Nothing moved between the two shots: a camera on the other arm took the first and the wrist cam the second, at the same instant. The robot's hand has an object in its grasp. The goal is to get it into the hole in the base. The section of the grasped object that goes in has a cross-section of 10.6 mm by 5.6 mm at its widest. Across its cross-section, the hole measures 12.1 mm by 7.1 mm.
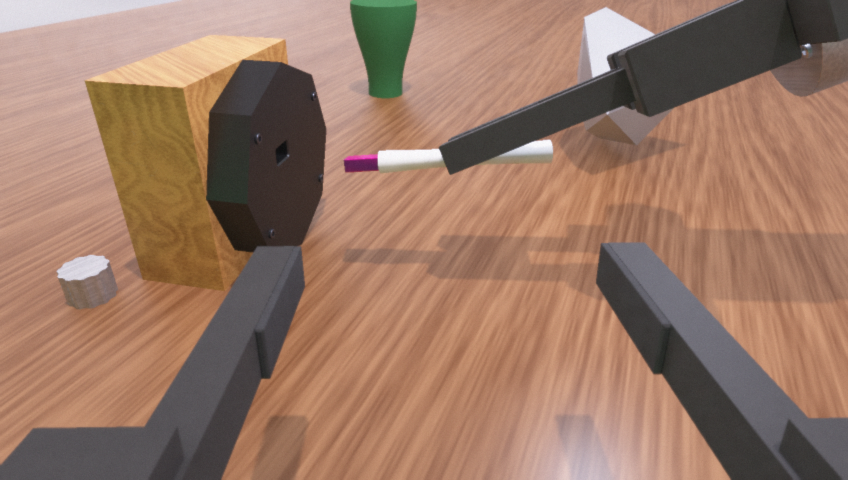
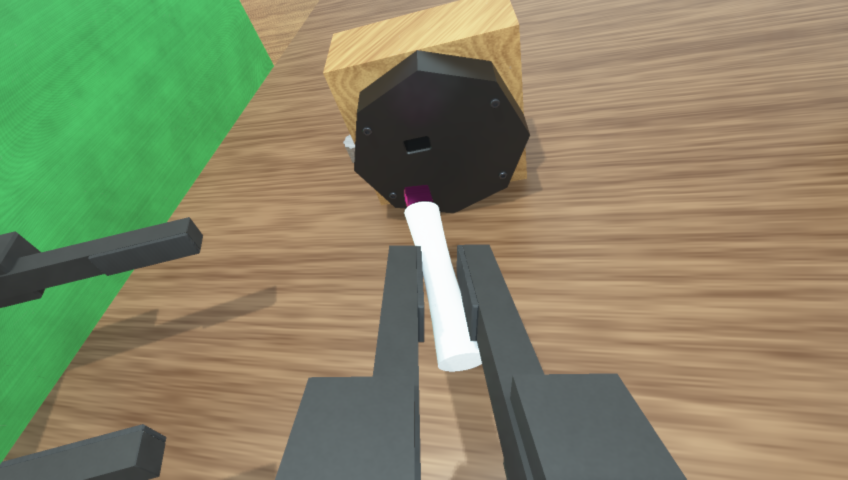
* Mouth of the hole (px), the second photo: (417, 145)
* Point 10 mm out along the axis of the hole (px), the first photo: (304, 154)
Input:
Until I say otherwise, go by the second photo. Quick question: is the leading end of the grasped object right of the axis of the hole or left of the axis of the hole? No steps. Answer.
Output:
Left
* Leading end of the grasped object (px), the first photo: (346, 164)
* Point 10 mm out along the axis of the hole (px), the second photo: (417, 158)
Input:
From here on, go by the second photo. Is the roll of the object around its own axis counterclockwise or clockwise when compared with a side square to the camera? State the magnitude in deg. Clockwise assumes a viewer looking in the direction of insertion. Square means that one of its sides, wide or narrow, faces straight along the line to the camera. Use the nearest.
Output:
Clockwise, 11°
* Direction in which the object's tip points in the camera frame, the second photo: [-0.16, -0.67, 0.72]
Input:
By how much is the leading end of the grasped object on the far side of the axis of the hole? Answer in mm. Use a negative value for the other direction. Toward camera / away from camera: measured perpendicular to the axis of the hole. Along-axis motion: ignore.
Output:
2.2
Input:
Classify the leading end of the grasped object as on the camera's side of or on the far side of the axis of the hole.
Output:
Far side
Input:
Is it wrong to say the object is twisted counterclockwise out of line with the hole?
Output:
Yes
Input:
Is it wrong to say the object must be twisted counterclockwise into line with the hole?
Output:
No
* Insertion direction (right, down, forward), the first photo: [-0.98, -0.11, 0.18]
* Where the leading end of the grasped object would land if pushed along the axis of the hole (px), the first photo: (281, 158)
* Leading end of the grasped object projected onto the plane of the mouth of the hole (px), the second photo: (415, 148)
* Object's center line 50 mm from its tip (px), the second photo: (438, 273)
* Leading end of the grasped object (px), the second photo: (416, 190)
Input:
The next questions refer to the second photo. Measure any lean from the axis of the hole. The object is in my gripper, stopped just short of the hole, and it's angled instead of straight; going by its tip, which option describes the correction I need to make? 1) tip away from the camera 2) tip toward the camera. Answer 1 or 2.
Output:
2
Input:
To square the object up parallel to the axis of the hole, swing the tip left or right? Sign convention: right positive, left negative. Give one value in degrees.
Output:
9
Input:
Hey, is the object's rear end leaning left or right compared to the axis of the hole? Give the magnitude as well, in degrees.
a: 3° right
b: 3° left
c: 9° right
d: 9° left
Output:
c
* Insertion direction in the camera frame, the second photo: [-0.01, -0.77, 0.64]
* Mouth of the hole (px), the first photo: (282, 152)
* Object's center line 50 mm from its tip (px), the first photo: (464, 156)
